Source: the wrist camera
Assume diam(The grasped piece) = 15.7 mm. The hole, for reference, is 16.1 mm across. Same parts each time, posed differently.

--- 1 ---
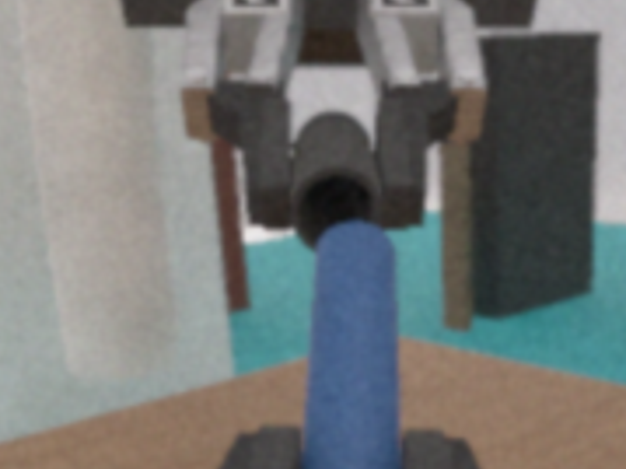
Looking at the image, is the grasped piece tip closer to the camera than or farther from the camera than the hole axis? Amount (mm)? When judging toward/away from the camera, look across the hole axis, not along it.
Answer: farther, 2.8 mm

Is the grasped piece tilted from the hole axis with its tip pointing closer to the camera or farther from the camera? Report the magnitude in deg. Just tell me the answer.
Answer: closer, 15 deg

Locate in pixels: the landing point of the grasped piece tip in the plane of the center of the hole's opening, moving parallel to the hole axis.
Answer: (353, 225)

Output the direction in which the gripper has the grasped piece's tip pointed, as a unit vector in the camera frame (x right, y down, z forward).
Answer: [0.02, -0.75, 0.67]

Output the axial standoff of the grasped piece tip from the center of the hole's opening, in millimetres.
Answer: 13.4 mm

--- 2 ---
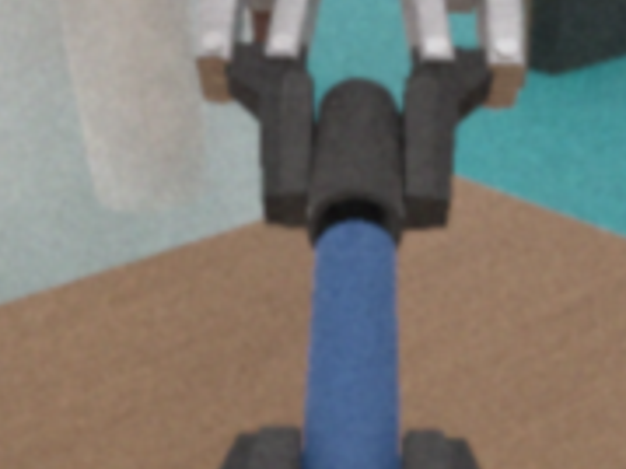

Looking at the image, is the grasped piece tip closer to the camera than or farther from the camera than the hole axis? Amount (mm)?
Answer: closer, 0.1 mm

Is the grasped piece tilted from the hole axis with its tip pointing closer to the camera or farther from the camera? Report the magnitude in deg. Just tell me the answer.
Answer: 0 deg

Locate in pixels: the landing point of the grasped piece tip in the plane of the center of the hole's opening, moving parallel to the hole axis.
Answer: (356, 231)

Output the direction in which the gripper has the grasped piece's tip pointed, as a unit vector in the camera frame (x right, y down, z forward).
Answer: [0.02, -0.75, 0.67]

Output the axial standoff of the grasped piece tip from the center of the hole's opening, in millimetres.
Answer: 6.0 mm

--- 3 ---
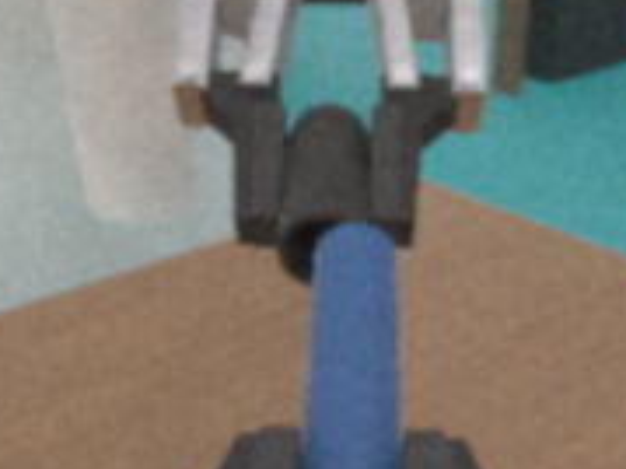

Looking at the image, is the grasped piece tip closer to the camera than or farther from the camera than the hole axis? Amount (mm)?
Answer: closer, 8.3 mm

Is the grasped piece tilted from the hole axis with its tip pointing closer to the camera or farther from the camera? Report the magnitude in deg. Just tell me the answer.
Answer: 0 deg

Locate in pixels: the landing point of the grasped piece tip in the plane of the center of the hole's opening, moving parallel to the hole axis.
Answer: (356, 220)

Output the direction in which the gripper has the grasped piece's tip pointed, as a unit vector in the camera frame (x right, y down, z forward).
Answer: [0.02, -0.74, 0.67]

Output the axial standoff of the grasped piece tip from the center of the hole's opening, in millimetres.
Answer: 10.1 mm

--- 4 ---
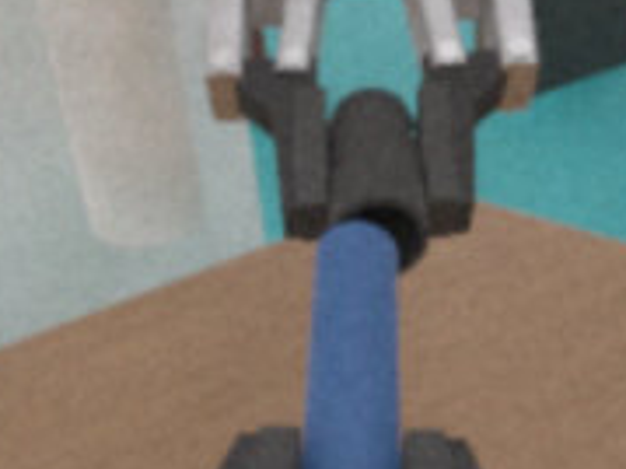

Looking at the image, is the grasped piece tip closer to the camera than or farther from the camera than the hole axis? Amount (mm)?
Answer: farther, 0.7 mm

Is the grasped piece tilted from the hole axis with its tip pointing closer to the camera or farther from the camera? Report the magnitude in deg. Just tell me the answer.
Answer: closer, 2 deg

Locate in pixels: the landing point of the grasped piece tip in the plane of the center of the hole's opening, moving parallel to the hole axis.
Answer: (355, 244)

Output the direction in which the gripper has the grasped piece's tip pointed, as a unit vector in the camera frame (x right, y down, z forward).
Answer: [0.02, -0.75, 0.67]

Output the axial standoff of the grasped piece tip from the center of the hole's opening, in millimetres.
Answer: 1.7 mm

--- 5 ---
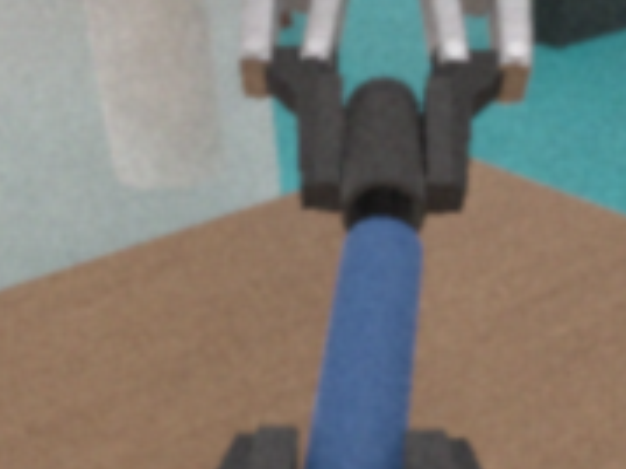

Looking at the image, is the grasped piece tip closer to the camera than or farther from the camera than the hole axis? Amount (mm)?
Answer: closer, 15.1 mm

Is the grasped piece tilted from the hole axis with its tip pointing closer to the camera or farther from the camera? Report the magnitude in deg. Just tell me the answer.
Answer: 0 deg

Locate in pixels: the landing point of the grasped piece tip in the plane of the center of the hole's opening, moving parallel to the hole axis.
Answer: (383, 157)

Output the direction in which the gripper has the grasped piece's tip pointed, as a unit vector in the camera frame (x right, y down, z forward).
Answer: [0.11, -0.76, 0.65]

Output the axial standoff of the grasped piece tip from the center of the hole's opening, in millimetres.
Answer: 29.8 mm

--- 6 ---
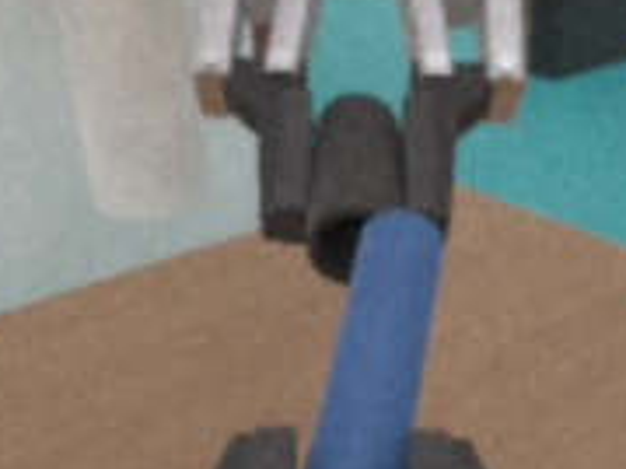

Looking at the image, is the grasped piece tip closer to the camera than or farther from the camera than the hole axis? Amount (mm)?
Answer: closer, 4.9 mm

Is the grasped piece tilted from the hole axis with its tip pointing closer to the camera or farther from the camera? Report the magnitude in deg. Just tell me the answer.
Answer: closer, 4 deg

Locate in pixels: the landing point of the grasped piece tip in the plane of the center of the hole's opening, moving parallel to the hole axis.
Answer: (403, 227)

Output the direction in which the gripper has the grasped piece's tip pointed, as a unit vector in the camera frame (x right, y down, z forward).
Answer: [0.17, -0.78, 0.60]

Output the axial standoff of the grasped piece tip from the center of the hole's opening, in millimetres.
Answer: 3.3 mm
